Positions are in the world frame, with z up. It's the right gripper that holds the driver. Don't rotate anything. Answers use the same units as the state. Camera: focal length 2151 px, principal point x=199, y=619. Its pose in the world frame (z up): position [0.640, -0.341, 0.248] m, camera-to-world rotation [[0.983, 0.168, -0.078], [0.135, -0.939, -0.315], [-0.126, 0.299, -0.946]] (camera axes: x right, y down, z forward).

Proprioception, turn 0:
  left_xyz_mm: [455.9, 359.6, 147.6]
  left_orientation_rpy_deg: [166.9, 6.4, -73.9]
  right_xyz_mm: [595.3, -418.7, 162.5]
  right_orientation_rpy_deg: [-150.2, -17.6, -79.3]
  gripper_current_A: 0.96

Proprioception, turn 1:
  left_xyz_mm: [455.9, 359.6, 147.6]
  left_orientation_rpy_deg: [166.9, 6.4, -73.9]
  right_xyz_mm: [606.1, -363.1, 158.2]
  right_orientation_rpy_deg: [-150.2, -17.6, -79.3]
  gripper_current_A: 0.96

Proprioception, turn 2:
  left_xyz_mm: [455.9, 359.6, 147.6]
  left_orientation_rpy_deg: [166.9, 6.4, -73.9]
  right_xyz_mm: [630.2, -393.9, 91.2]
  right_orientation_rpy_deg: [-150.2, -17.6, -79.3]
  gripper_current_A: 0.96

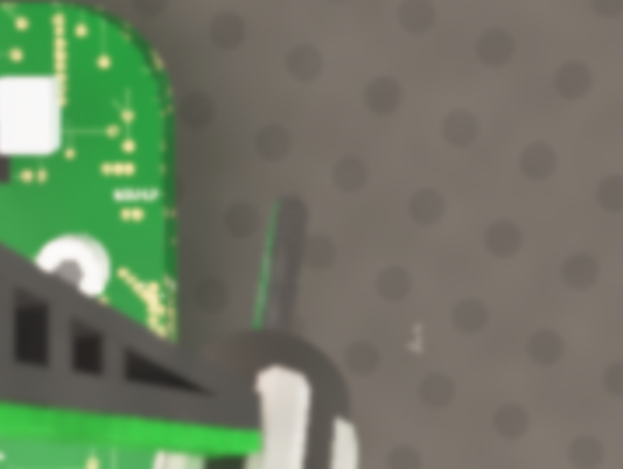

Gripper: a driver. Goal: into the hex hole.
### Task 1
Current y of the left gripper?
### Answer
359.6 mm
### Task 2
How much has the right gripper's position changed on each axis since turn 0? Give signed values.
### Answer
[34.9, 24.8, -71.3]
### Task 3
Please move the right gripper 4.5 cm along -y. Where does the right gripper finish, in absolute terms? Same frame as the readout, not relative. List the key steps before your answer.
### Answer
Now at [630.2, -393.9, 91.2]
Move by [0.0, -45.0, 0.0]
x: 630.2 + 0.0 = 630.2
y: -393.9 - 45.0 = -438.9
z: 91.2 + 0.0 = 91.2
Answer: [630.2, -438.9, 91.2]
